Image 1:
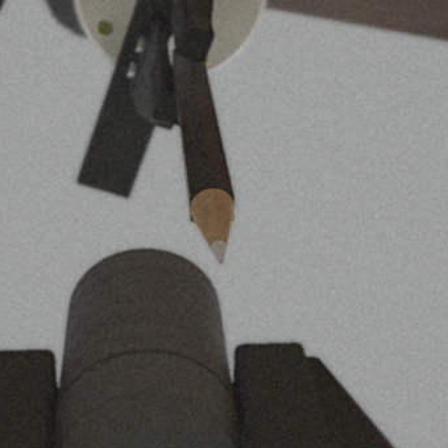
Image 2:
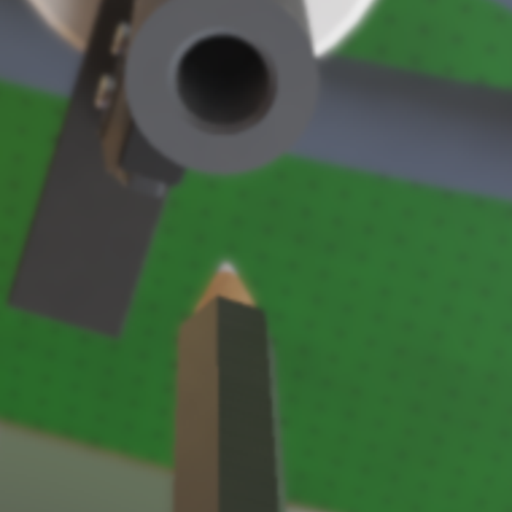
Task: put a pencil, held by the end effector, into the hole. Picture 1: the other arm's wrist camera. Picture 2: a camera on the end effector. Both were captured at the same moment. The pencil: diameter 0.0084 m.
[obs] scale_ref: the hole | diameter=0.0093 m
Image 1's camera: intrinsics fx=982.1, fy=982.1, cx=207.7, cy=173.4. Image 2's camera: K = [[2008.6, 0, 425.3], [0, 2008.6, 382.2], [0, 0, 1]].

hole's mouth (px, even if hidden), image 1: (144, 315)
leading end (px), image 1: (221, 262)
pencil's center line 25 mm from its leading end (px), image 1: (209, 190)
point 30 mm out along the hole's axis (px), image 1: (143, 210)
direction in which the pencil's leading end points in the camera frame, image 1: [0.07, 0.40, -0.91]
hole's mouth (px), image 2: (222, 82)
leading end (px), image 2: (225, 266)
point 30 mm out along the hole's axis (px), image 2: (224, 175)
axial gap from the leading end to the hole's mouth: 20 mm
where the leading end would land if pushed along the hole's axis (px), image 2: (224, 197)
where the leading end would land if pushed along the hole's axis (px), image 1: (233, 339)
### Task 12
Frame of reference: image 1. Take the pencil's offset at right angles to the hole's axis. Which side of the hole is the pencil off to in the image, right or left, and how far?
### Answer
Right, 11 mm
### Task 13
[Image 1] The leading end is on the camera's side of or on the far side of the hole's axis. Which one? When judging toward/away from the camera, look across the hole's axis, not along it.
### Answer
far side
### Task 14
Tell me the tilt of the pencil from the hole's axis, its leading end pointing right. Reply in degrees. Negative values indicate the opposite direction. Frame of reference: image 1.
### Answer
0
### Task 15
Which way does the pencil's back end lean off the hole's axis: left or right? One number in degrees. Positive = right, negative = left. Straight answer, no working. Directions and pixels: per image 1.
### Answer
0
